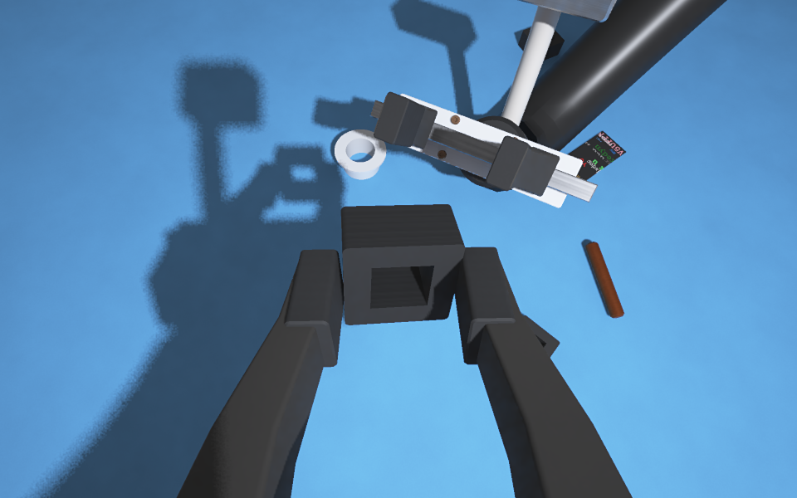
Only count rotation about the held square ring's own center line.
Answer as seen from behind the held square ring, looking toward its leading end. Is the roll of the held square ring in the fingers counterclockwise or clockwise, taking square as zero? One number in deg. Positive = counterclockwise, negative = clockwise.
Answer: -5
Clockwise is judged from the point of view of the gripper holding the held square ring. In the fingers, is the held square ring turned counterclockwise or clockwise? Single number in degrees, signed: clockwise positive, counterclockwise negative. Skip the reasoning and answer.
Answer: 5
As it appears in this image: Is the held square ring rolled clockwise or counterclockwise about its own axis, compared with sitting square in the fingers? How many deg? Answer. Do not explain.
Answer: clockwise, 5 degrees
